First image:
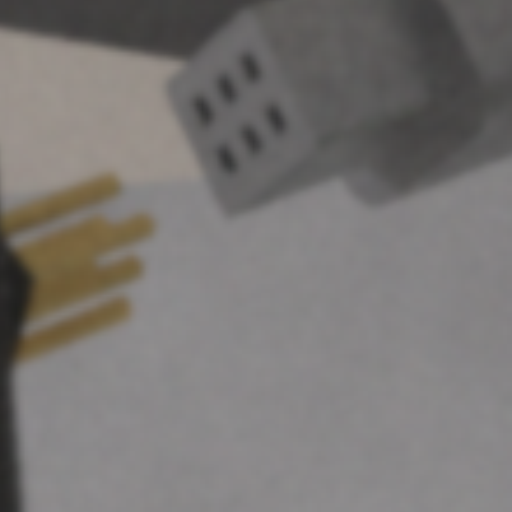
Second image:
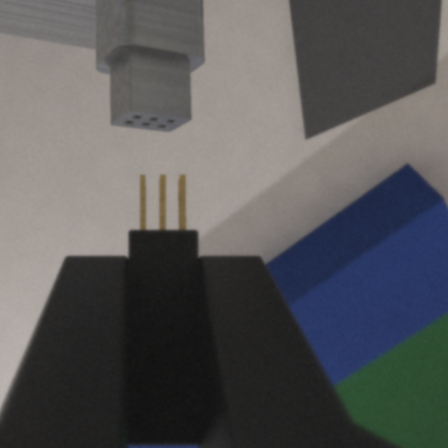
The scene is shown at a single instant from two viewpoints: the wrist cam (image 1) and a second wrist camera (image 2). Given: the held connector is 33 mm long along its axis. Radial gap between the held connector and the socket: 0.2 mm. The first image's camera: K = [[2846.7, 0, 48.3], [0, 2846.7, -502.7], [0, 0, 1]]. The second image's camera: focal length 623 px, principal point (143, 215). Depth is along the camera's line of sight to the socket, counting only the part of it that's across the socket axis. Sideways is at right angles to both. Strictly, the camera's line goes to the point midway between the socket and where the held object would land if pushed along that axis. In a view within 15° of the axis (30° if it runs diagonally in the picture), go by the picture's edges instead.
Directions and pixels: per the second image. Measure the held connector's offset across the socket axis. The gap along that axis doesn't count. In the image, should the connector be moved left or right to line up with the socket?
Left
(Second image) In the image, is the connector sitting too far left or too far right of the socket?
Right
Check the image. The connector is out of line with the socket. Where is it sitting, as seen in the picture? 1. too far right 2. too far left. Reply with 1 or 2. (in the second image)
1
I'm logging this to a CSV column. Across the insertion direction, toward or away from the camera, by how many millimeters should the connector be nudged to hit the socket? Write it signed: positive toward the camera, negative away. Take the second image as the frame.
-3.4
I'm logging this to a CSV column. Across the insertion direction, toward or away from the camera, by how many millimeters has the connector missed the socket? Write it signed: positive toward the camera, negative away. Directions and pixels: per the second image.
3.4
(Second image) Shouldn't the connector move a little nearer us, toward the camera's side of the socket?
No
